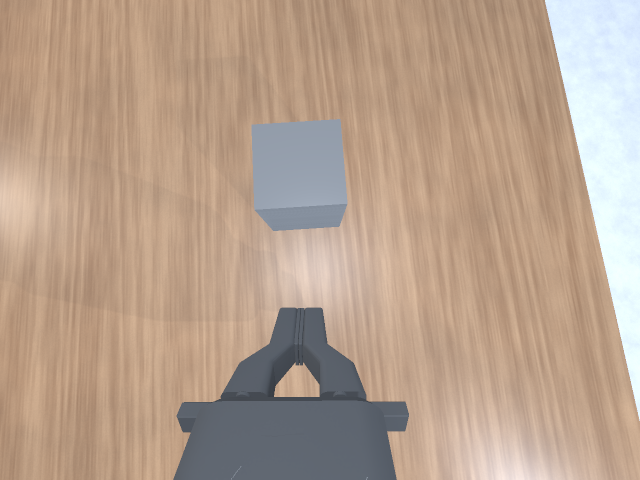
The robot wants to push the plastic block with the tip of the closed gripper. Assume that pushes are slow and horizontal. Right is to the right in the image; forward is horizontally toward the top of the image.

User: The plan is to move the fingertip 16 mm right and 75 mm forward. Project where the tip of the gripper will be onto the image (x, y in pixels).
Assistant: (330, 186)

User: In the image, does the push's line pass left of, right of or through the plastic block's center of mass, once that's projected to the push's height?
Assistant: Right of it

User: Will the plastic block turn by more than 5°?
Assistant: Yes
